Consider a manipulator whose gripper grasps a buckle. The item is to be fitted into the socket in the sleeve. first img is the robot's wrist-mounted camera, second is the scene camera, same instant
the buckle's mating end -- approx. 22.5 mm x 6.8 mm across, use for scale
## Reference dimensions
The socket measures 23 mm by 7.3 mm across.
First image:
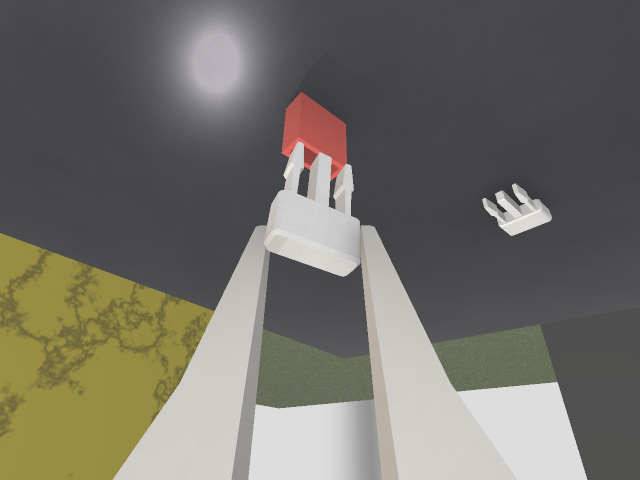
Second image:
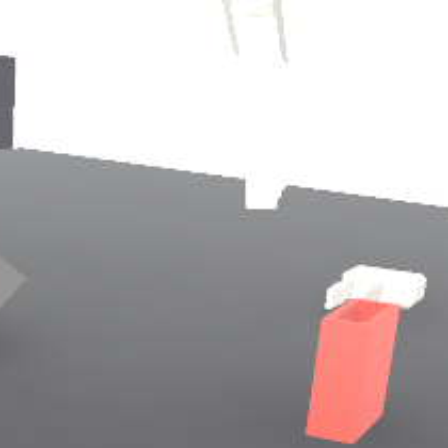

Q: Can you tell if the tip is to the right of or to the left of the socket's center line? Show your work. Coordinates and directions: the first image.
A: Tip at (321, 161), socket at (315, 160)
Gap along the axis ≈ 26.5 mm
Pushed straight in, it lands at (322, 109)
Its miss has a component of 5.6 px to the right
Scale that way ≈ 2.46 px/mm
Offset = 5.6 / 2.46 = 2.3 mm
=> Right
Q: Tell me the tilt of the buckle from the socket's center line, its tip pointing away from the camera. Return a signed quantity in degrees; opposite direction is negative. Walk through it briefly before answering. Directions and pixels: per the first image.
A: If it were straight, the buckle would be seen about 46° from end-on
It's seen about 38° from end-on
Its rear end leans 46 - 38 = 8° nearer to the camera, so its tip points further from the camera
=> +8
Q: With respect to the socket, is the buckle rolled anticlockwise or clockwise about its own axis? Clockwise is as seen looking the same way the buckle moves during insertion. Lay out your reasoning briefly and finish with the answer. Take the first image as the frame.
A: Across its tip, its midline runs from (293, 148) to (346, 172)
Matched to the socket, that would run from (297, 143) to (342, 176)
So it's rolled about 13° anticlockwise
=> Anticlockwise
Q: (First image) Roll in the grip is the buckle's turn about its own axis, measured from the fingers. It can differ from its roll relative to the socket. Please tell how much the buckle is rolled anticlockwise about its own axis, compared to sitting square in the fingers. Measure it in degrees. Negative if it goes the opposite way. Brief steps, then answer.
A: Across its tip, its midline runs from (293, 148) to (346, 172)
Square in the fingers, that would run from (291, 159) to (351, 162)
So it's rolled about 27° clockwise
=> -27
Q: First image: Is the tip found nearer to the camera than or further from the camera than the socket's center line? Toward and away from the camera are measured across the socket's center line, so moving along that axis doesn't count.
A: Nearer
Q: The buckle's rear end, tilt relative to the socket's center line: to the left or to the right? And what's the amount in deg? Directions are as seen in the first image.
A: Left, 3 deg
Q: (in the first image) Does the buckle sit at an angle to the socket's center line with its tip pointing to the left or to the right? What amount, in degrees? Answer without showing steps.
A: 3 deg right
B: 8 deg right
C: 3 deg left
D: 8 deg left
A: A
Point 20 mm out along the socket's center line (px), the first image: (313, 196)
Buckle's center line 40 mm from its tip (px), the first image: (312, 255)
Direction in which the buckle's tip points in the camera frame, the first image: [0.07, -0.78, 0.62]
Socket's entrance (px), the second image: (362, 311)
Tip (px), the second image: (266, 197)
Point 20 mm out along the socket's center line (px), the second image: (375, 228)
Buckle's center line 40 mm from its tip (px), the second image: (268, 13)
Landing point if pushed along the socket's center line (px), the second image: (252, 309)
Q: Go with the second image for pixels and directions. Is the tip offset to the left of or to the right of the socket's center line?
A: Left
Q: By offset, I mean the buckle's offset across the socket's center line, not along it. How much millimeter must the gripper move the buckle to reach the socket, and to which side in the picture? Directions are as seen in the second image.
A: 25.8 mm to the right
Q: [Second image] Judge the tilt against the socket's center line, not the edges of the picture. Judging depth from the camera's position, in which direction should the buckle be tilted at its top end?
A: Away from the camera's position
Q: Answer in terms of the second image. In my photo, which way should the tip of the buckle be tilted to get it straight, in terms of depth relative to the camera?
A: Toward the camera
